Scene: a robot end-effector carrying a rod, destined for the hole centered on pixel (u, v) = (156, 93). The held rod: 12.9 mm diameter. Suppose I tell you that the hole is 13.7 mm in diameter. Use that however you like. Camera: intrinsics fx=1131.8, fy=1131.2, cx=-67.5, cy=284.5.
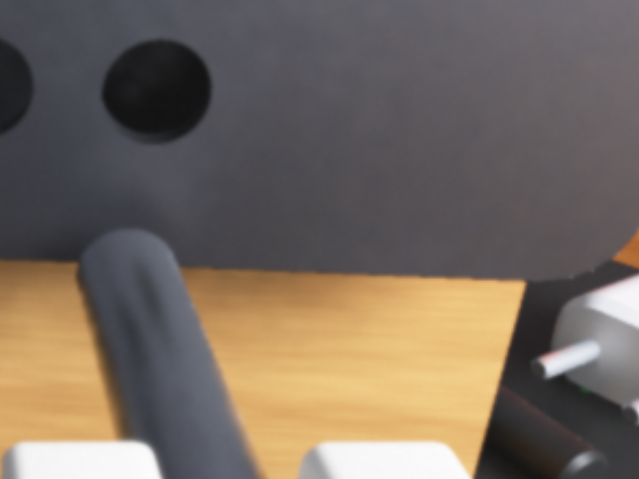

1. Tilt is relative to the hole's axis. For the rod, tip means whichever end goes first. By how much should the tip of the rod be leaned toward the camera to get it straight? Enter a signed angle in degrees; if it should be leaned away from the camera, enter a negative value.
-3°
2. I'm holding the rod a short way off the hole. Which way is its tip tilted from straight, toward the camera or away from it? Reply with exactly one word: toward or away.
toward
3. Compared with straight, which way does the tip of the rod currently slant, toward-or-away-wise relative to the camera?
Toward the camera
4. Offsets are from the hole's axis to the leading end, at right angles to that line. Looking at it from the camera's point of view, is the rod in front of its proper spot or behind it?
behind
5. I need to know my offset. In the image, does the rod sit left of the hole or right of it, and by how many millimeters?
Left of it, 8.8 mm
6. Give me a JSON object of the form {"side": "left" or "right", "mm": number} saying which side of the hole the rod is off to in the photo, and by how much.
{"side": "left", "mm": 8.8}
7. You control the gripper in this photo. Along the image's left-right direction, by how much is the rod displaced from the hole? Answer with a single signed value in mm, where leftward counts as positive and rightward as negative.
+8.8 mm
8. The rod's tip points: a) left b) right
a
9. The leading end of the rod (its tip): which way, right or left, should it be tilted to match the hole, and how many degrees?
Right, 4°
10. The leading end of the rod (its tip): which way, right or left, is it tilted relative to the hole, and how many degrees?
Left, 4°
